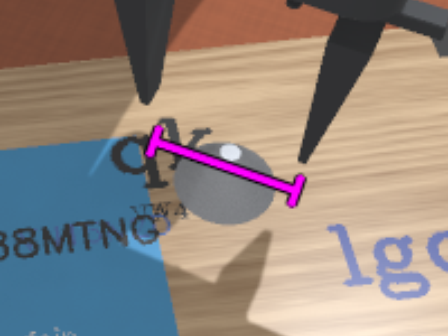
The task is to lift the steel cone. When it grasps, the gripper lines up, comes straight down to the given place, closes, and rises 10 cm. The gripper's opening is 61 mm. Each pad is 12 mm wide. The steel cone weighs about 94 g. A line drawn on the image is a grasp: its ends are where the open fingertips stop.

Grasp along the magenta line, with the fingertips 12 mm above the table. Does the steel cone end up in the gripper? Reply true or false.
false
